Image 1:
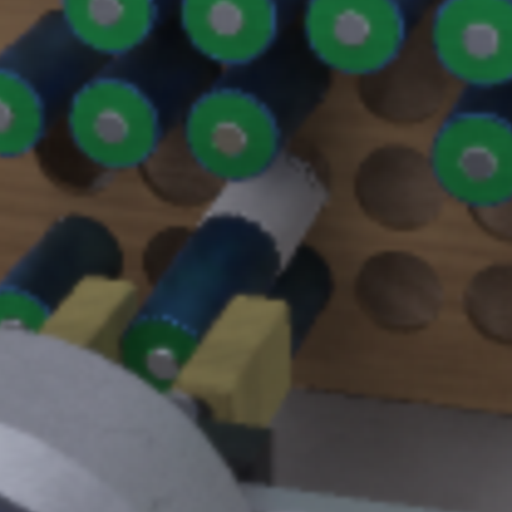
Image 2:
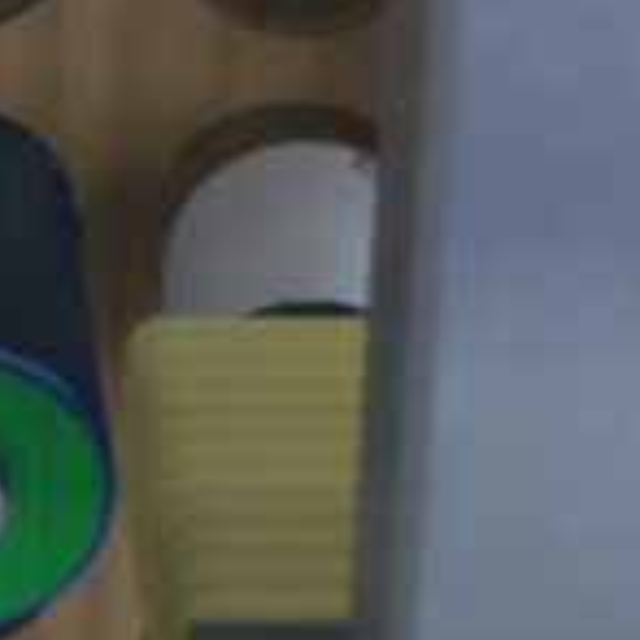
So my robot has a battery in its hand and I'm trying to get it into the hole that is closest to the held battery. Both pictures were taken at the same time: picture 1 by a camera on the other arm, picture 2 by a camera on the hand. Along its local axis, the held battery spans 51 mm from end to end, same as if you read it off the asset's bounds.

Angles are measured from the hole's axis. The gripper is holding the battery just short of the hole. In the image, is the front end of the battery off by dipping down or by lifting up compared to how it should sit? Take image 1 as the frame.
up
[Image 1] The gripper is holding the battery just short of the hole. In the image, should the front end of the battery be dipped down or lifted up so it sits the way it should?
down
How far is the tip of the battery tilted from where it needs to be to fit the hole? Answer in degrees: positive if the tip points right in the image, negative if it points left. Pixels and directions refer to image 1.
+2°
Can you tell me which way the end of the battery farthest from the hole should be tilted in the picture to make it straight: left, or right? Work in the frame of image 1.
Right
